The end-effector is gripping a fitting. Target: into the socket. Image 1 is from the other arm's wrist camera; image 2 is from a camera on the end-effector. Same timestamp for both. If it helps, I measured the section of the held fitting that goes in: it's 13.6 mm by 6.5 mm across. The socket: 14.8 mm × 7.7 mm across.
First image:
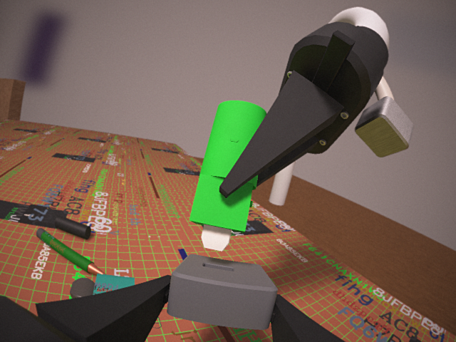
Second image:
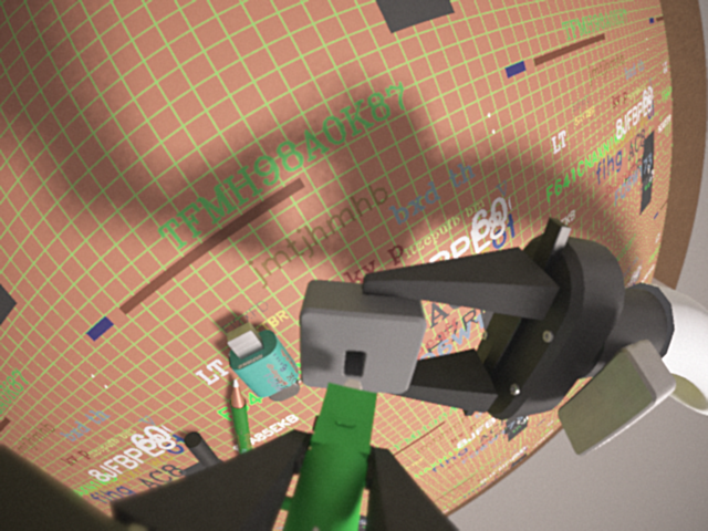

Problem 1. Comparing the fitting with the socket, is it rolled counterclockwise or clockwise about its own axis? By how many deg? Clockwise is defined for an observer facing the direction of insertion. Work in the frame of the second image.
clockwise, 4°

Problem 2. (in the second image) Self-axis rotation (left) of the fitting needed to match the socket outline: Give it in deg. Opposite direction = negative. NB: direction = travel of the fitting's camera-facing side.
+4

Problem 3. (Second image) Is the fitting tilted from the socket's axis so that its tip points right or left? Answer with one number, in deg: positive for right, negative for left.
+7

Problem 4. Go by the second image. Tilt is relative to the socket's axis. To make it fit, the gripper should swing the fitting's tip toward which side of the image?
Left

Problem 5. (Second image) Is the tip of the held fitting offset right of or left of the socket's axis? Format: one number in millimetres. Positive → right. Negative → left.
-0.3

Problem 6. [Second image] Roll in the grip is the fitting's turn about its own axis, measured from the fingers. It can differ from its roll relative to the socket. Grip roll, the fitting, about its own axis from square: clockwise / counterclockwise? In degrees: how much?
clockwise, 1°

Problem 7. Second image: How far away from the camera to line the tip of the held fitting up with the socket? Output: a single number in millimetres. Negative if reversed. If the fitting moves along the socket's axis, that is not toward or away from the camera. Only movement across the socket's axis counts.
-3.8

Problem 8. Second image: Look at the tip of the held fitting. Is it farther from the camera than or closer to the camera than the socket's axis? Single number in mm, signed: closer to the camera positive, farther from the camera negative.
-3.8

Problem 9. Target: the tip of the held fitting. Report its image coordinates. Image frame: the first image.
(213, 249)

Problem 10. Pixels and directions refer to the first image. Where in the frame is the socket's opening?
(218, 266)

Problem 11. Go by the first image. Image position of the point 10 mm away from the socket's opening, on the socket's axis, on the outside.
(221, 247)

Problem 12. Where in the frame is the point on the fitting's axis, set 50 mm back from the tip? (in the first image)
(232, 155)

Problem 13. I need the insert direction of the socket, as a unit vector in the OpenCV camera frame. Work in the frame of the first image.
[-0.16, 0.96, -0.22]

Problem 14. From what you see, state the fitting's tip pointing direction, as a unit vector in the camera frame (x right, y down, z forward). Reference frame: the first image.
[-0.19, 0.92, -0.34]

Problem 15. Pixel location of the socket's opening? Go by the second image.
(353, 364)

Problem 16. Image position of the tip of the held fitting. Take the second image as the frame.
(352, 387)

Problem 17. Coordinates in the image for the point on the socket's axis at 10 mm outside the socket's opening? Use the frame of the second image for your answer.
(353, 384)

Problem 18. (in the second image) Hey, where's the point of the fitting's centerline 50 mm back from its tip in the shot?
(324, 512)

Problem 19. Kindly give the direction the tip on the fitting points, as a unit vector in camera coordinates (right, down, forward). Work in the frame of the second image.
[0.14, -0.45, 0.88]

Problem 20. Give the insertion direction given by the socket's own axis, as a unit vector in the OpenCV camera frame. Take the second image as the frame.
[0.02, -0.49, 0.87]

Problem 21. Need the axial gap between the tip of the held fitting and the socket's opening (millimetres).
8.4 mm

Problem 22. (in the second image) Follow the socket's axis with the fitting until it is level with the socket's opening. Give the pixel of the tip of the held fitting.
(352, 370)

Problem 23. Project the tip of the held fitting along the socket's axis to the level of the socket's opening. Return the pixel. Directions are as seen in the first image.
(210, 265)

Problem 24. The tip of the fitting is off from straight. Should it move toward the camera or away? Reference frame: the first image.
away

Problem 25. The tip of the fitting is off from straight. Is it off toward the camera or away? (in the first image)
toward

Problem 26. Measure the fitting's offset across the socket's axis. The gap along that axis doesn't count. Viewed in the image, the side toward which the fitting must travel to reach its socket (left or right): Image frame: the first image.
Right

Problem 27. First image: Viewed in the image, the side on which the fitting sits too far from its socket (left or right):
Left
